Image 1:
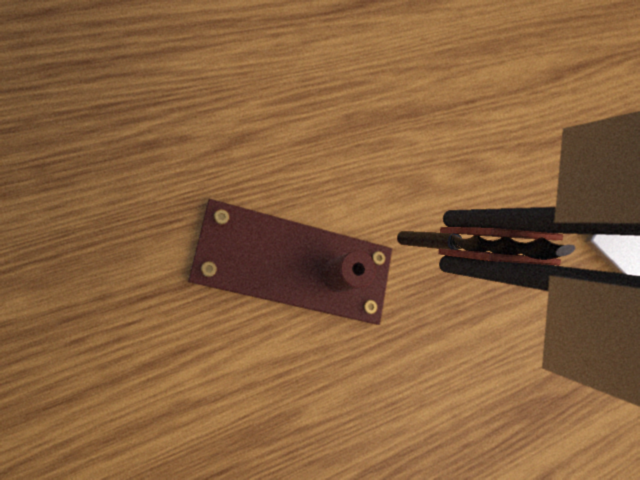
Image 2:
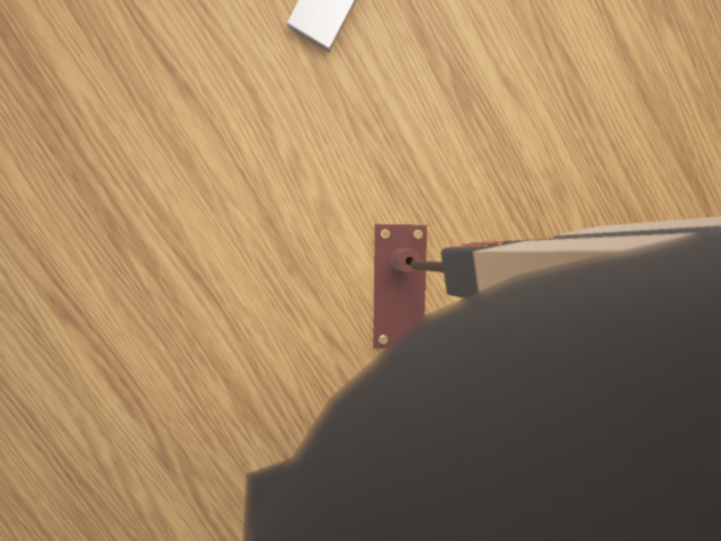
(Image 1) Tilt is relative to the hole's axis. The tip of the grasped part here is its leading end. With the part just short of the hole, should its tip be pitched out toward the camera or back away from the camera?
Out toward the camera
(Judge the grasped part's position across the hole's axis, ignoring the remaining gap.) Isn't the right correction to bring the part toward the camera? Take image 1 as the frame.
Yes
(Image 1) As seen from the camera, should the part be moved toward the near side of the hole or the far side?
near
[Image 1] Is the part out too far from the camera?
Yes
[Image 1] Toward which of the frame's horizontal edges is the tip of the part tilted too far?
Toward the top edge
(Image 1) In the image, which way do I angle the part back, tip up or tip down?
Tip down
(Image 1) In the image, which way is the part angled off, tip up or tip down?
Tip up
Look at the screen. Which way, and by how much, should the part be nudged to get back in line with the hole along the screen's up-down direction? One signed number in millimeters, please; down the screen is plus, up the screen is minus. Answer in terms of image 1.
+4.5 mm
